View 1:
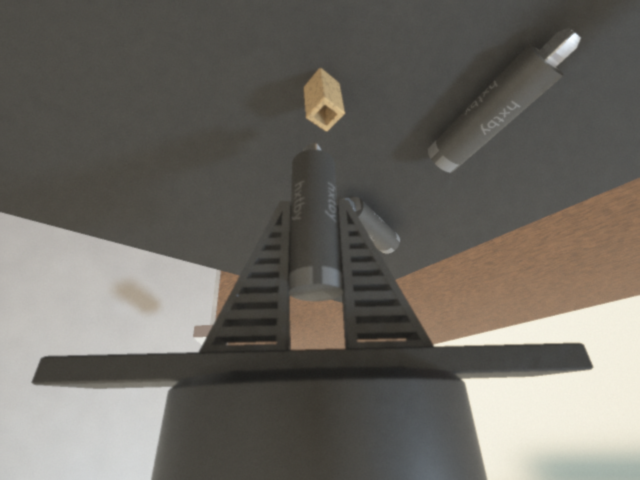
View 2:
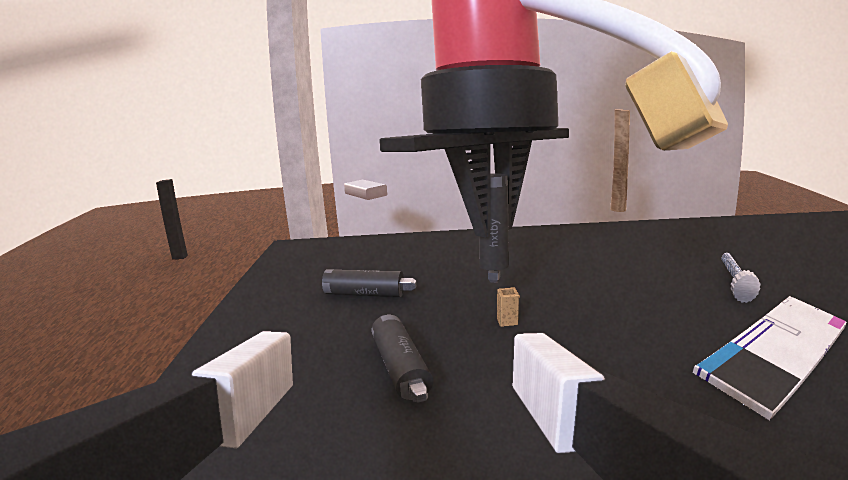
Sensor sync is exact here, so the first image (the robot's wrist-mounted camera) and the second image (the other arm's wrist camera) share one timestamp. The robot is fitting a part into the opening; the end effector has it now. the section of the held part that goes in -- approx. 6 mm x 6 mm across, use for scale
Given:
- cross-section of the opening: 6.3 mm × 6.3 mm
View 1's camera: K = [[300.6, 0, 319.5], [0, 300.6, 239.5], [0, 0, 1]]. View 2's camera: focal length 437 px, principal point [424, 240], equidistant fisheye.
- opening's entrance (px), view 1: [325, 115]
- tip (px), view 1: [313, 147]
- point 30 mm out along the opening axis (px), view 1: [333, 180]
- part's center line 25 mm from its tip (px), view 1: [314, 200]
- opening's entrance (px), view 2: [508, 291]
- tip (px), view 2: [494, 281]
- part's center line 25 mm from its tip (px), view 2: [493, 237]
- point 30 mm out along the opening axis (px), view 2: [509, 237]
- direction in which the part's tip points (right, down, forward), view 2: [0.06, 0.96, 0.26]
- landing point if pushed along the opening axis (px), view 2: [494, 282]
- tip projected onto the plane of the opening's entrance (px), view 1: [313, 145]
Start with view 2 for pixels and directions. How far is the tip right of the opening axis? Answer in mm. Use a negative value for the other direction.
-7.6
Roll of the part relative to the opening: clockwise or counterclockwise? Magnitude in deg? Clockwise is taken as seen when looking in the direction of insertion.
23° clockwise
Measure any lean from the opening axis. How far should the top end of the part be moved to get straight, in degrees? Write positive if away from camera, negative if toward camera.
-4°
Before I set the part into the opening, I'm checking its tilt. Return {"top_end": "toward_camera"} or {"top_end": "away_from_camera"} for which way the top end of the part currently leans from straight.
{"top_end": "away_from_camera"}
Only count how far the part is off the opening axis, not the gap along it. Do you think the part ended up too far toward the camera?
No
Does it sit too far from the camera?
Yes.
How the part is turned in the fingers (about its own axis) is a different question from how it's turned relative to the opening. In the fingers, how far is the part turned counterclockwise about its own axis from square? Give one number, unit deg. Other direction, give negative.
+26
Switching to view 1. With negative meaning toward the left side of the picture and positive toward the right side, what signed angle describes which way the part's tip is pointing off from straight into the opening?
+3°
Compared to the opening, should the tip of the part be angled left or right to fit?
Left.
